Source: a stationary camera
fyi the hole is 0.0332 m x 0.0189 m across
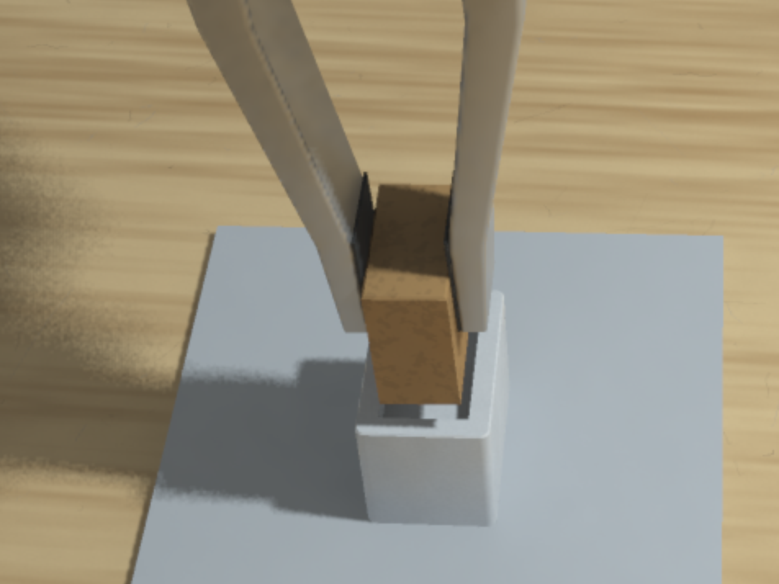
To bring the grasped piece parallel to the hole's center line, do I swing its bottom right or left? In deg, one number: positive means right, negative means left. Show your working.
Bottom at [427, 347]
30 mm back along its center line: [413, 250]
If it were straight, that would be at [416, 245]
The difference has a component of 3.7 px left
At about 5.06 px/mm, that's 3.7 / 5.06 = 0.7 mm
Its back end leans asin(0.7 / 30) = 1° that way, so its bottom points right
=> -1
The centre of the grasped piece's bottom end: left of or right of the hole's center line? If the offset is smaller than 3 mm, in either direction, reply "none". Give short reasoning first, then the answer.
Bottom at [427, 347], hole at [431, 359]
Gap along the axis ≈ 8.4 mm
Pushed straight in, it lands at [430, 374]
Its miss has a component of 2.6 px left
Scale that way ≈ 4.71 px/mm
Offset = 2.6 / 4.71 = 0.6 mm
=> none
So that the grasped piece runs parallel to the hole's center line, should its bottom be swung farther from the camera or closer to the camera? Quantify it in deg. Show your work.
If it were straight, the grasped piece would be seen about 43° from end-on
It's seen about 40° from end-on
Its back end leans 43 - 40 = 3° closer to the camera, so its bottom points farther from the camera
=> 3 degrees closer
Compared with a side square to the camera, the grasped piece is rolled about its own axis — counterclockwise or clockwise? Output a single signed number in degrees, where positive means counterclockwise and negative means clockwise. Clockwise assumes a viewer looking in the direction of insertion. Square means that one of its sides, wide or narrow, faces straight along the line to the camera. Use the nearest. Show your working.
Across its bottom, its midline runs from [390, 347] to [464, 348]
Square to the camera, that would run from [390, 353] to [464, 342]
So it's rolled about 12° clockwise
=> -12
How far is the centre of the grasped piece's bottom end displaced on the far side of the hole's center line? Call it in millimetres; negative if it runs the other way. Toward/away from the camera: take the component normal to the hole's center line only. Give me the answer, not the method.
-4.2
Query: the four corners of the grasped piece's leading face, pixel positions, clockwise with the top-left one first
[397, 293], [470, 294], [458, 404], [382, 403]
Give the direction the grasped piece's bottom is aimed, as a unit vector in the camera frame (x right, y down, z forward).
[0.07, 0.64, 0.76]
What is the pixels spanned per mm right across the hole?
4.7
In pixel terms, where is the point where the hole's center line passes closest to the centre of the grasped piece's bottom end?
[428, 332]
